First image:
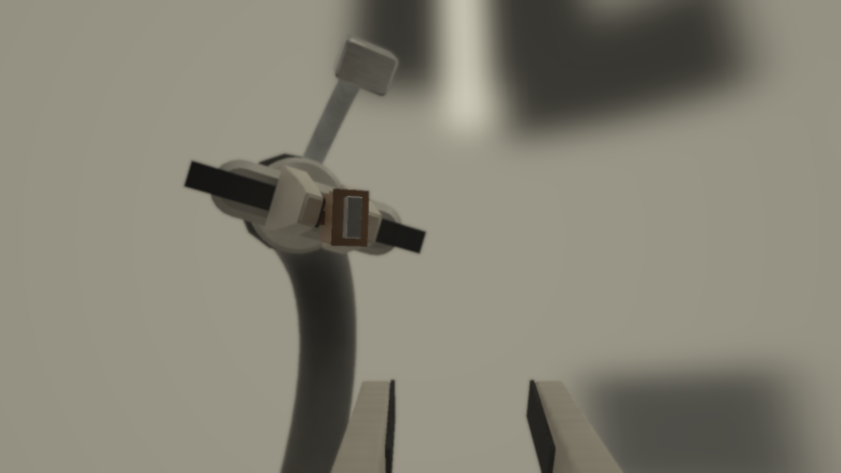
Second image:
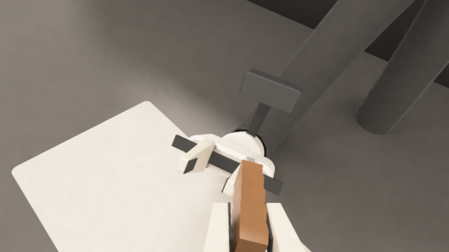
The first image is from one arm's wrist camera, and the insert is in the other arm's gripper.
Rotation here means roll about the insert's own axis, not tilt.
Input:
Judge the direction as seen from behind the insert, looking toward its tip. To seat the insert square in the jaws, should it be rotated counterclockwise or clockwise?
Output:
Counterclockwise
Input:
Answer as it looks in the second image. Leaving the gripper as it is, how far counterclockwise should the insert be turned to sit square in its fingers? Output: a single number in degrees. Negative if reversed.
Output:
14
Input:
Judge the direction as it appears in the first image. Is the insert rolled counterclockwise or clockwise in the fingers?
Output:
Counterclockwise
